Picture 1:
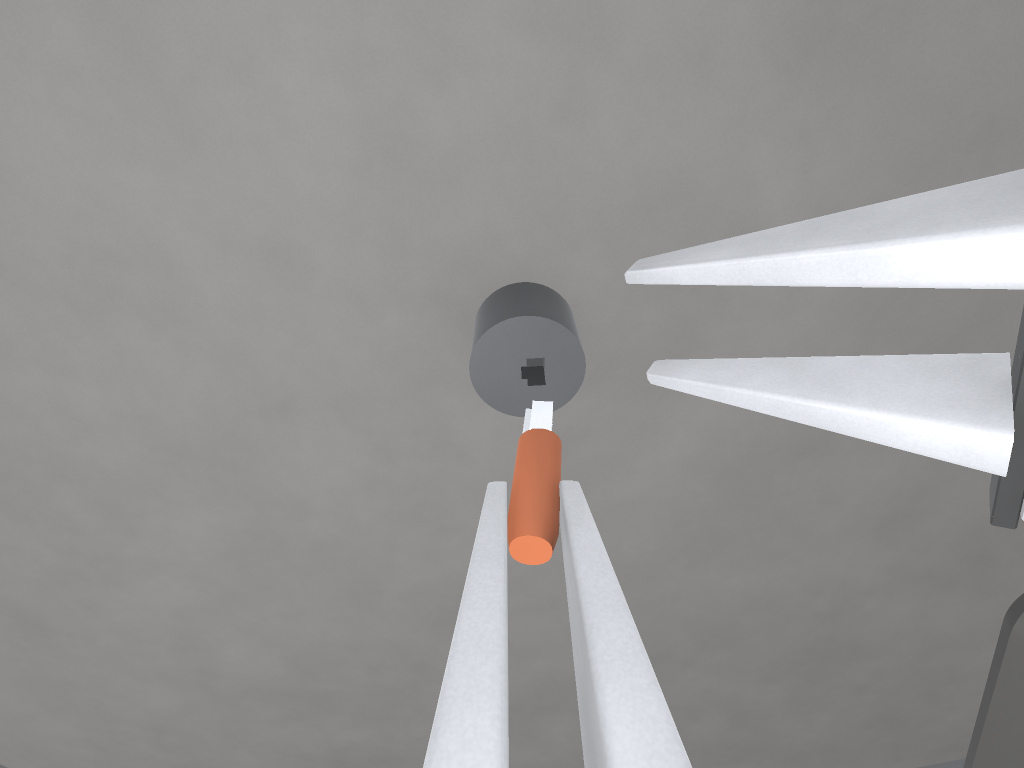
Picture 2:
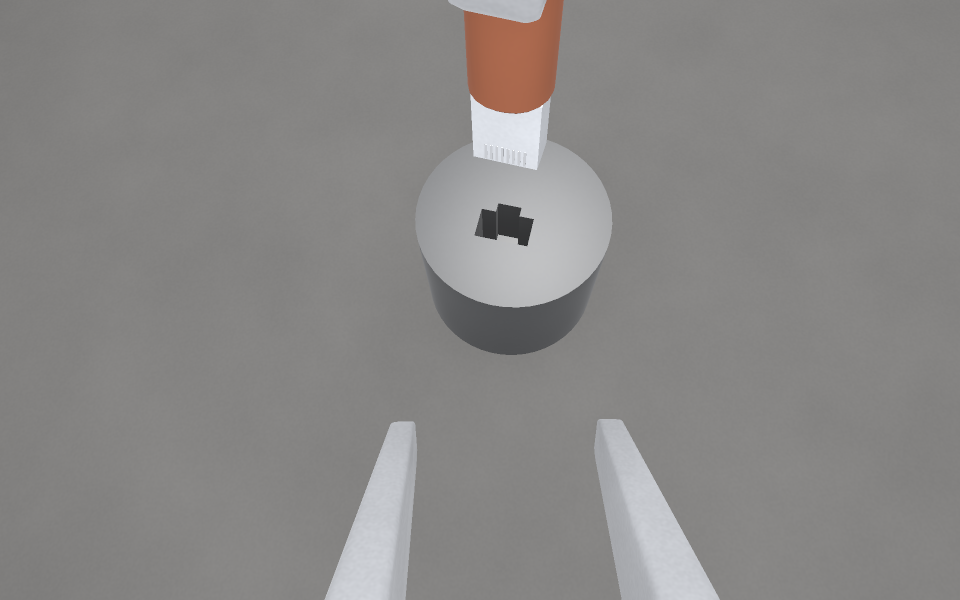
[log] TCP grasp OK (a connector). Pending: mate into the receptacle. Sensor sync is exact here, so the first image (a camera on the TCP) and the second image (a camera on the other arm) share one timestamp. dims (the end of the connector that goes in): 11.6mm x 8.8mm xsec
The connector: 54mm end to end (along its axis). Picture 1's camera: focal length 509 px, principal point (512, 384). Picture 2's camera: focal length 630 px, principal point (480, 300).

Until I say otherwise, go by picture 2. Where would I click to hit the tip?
(510, 150)

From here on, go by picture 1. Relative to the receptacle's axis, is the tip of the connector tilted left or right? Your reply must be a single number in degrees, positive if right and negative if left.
6.7

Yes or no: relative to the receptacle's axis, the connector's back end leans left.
Yes

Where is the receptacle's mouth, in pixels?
(536, 372)

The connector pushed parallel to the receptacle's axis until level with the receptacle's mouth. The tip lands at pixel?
(537, 369)

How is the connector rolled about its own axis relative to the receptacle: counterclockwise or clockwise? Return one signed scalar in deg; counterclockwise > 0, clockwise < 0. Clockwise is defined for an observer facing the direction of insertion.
-3.2

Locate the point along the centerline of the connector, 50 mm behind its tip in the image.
(531, 536)

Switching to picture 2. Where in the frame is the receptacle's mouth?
(504, 227)

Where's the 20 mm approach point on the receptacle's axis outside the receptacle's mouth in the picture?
(505, 177)

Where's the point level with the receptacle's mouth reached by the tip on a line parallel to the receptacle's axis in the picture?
(507, 230)

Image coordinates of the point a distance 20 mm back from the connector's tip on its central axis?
(512, 58)

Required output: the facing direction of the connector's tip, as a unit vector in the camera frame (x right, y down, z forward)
[0.03, 0.48, 0.88]

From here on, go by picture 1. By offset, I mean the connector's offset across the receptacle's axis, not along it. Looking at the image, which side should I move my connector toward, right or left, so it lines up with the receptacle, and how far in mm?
Left, 1 mm

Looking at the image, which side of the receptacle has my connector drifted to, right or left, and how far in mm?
Right, 1 mm

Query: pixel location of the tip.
(542, 415)

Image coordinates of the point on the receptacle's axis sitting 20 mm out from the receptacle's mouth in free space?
(539, 401)

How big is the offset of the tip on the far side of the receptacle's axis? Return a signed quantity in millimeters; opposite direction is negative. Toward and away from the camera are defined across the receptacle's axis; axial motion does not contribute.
-1

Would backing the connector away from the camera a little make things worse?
No

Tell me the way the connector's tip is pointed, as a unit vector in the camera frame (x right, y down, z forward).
[0.10, -0.55, 0.83]

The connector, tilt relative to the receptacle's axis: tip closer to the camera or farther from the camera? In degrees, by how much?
Closer, 1.3 degrees
